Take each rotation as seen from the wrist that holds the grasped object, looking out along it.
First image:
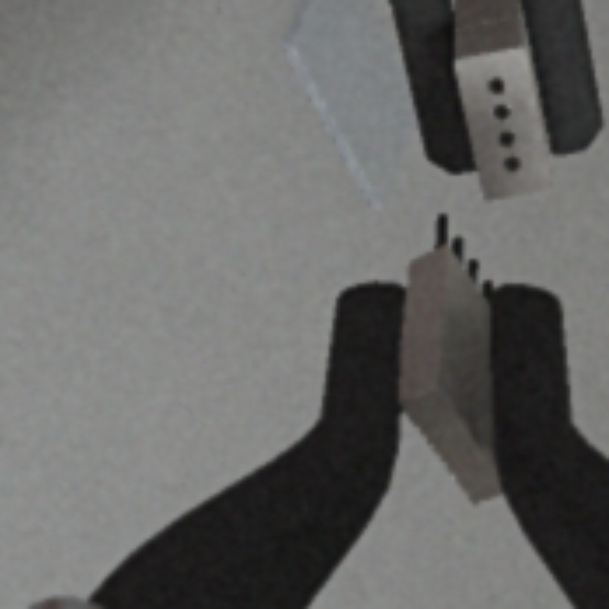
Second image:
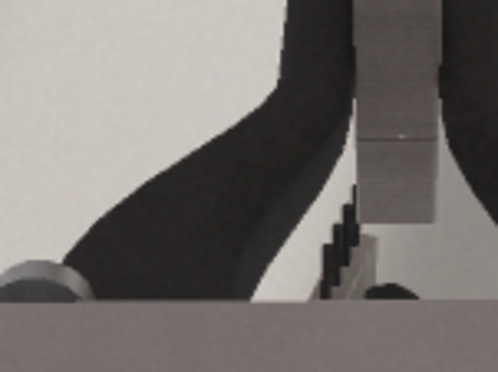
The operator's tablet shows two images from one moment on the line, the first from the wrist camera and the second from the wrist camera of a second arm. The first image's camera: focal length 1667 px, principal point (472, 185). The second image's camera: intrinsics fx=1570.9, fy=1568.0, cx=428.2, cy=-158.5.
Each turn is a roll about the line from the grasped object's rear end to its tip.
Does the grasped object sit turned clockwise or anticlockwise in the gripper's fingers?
Anticlockwise
